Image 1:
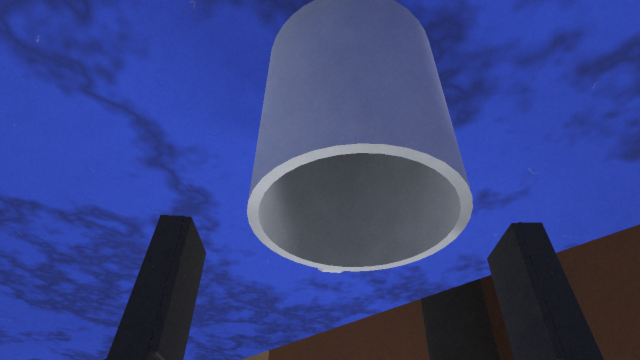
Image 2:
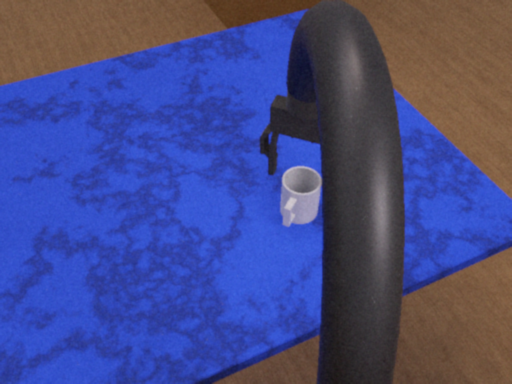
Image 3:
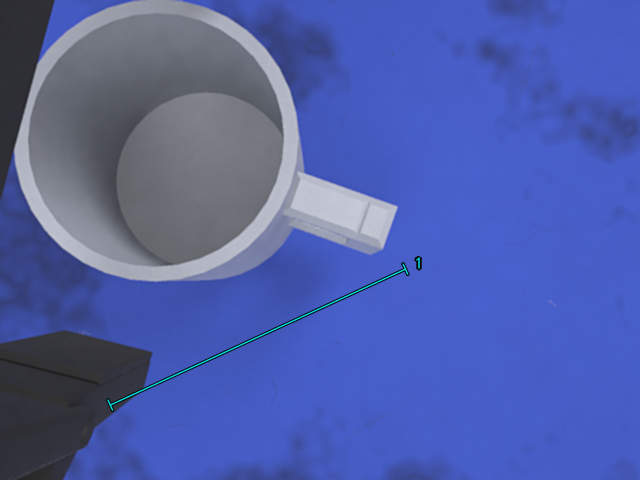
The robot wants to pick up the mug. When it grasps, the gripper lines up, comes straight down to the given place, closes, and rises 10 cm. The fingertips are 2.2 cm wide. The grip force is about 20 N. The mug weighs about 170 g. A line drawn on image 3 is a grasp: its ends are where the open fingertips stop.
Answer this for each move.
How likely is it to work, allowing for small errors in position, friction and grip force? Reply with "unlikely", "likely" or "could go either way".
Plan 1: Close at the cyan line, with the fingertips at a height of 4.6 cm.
unlikely
